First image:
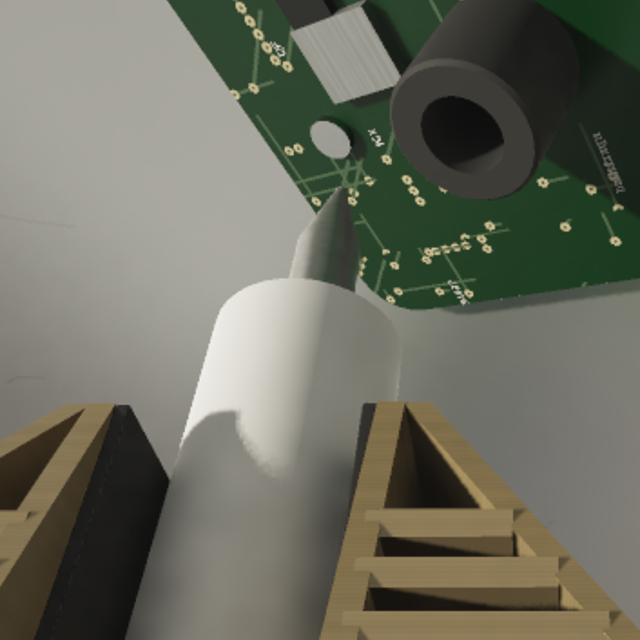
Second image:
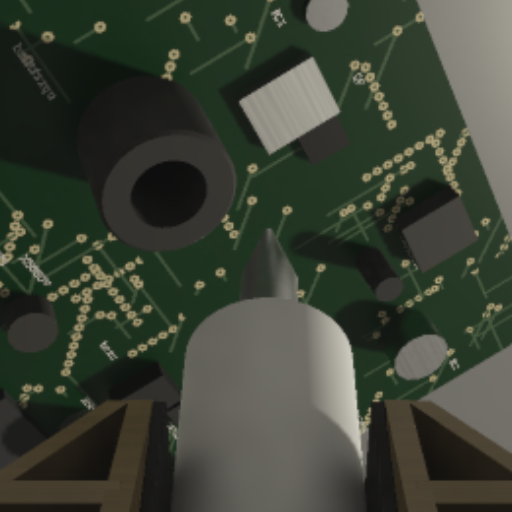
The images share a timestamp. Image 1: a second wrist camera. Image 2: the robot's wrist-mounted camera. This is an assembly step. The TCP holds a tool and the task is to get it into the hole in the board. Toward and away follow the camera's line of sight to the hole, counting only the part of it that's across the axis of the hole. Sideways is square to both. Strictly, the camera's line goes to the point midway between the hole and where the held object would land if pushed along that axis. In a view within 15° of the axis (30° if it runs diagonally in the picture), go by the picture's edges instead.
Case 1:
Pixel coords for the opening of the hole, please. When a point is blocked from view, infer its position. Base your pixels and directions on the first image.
(462, 136)
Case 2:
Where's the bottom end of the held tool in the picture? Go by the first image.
(341, 189)
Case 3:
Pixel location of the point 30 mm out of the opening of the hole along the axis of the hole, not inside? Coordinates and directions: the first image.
(306, 384)
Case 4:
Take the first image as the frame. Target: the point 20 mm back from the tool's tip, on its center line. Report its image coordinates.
(305, 368)
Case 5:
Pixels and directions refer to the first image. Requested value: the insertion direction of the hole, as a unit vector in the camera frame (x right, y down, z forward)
[0.32, -0.75, 0.58]
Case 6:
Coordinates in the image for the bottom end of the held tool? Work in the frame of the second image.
(268, 231)
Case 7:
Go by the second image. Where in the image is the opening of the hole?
(169, 194)
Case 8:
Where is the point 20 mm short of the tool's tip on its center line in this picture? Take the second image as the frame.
(268, 381)
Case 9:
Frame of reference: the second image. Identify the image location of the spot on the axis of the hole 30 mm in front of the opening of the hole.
(263, 401)
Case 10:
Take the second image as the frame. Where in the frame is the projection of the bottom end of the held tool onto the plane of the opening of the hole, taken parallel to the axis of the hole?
(239, 179)
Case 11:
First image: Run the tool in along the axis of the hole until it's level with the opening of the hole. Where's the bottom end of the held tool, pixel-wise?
(387, 125)
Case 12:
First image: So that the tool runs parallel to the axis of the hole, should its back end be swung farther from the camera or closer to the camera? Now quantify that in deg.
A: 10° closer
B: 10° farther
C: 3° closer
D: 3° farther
B
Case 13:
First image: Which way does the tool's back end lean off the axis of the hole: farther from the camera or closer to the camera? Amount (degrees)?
10° closer
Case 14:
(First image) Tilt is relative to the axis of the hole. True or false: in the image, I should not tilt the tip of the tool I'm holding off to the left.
True
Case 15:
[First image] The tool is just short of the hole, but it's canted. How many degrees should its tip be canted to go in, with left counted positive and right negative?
-15°
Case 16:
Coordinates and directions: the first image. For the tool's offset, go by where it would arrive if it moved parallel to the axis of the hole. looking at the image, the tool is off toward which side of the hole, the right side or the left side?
the left side
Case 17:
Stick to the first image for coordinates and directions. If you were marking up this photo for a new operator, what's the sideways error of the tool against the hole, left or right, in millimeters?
Left, 5.8 mm
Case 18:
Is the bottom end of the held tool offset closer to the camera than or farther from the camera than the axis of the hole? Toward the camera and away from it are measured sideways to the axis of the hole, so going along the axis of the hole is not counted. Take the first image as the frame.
Farther
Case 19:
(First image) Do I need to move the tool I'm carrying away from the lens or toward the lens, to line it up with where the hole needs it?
I need to move it toward the lens.
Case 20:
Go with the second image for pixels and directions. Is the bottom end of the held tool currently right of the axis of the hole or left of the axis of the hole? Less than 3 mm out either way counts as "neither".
Right
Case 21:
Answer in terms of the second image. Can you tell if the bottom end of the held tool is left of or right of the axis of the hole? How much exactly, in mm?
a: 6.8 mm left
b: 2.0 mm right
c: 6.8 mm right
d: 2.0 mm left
c
